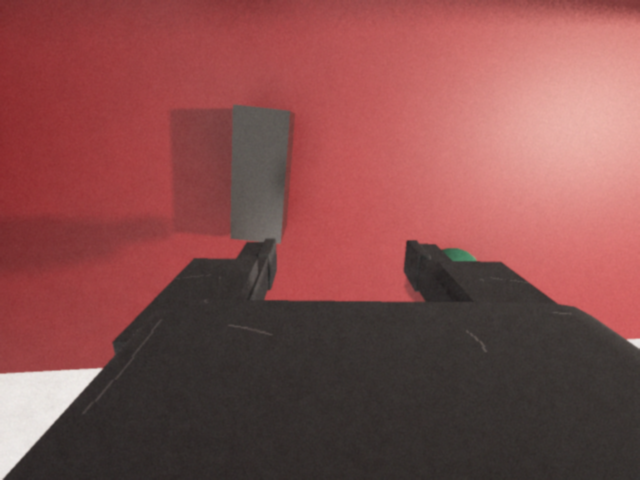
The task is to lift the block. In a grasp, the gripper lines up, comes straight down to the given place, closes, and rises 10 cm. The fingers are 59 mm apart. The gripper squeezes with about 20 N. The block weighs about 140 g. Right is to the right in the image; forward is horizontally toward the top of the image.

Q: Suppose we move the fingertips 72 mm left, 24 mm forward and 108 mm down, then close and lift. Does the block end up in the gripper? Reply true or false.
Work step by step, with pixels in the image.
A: Open fingertips: [197, 171] and [276, 172]
Their height above the table: 27 mm
Way in: a finger hits the block at [279, 165].
Answer: false
